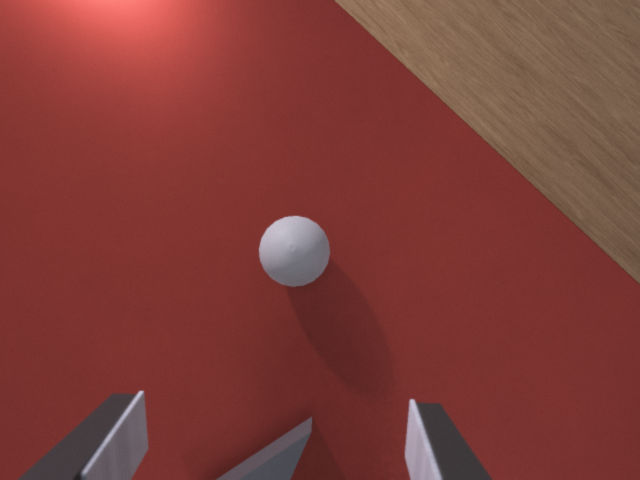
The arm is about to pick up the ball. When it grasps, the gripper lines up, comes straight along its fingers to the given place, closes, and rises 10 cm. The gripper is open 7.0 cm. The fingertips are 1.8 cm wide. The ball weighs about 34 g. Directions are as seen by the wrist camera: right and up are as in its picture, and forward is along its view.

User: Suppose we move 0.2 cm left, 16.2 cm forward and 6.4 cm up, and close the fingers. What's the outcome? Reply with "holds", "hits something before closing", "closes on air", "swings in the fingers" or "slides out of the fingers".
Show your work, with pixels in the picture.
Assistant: Open fingertips: (245, 216) and (353, 219)
Their height above the table: 3.9 cm
Way in: clear.
The fingers overlap it by 1.1 cm from their tips.
They meet a corner or a slope.
That's too steep for friction to hold.
Answer: slides out of the fingers

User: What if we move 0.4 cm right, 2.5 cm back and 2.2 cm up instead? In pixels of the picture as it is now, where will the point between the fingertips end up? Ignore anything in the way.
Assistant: (284, 371)

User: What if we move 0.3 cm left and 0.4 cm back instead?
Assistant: (265, 430)

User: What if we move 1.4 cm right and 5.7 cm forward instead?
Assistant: (326, 362)

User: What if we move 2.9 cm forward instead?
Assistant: (285, 386)
